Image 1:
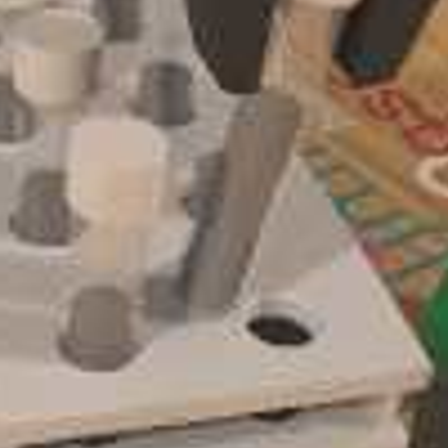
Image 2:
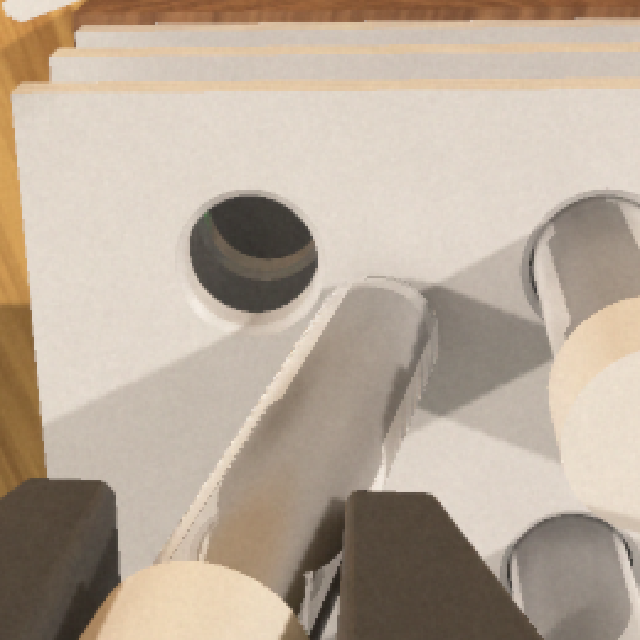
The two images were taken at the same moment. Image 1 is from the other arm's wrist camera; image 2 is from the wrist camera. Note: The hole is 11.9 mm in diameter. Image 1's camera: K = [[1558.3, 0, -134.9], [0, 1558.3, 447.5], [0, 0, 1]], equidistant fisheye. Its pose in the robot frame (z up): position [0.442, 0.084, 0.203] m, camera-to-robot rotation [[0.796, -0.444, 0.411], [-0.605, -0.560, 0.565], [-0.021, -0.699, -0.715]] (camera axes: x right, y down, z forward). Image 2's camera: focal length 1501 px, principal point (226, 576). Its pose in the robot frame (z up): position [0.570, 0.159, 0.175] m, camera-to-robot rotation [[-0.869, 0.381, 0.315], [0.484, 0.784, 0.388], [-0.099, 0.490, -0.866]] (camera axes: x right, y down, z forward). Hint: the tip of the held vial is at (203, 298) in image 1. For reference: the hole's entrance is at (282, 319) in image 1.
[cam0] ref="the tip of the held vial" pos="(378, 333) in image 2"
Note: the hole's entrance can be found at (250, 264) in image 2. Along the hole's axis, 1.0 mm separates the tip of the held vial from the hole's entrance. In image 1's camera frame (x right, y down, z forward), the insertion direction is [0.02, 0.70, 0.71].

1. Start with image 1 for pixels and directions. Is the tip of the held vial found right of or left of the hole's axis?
left

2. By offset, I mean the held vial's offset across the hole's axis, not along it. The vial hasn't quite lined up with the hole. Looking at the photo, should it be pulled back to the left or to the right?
It should be pulled back to the right.

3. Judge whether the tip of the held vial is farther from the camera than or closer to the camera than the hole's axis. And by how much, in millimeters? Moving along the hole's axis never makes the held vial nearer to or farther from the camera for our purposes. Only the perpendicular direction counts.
0 mm

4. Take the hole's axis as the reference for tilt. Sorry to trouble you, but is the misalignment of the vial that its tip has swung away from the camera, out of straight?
No

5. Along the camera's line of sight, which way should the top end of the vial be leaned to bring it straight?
Toward the camera

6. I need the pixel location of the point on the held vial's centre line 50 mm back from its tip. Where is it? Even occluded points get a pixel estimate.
(300, 22)

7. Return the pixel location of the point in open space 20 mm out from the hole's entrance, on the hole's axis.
(303, 216)

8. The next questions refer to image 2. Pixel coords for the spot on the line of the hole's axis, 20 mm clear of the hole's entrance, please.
(227, 346)

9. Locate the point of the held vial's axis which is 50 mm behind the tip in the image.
(232, 610)

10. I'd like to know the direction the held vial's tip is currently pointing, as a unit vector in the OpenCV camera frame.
[0.26, -0.47, 0.84]

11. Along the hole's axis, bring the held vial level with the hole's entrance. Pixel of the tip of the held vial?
(378, 329)

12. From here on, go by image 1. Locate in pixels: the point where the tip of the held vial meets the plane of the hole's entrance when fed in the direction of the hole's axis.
(202, 303)

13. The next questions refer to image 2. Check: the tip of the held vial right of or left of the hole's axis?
right

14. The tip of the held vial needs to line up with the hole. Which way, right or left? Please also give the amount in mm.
left, 12 mm
